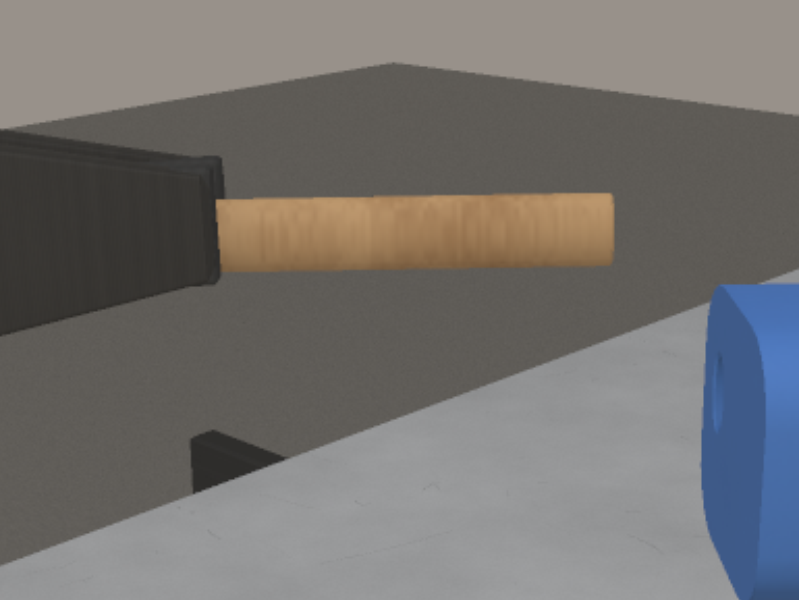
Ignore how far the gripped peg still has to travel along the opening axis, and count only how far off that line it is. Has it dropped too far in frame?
No
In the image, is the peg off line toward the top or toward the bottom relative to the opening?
Toward the top
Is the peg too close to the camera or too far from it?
Too far
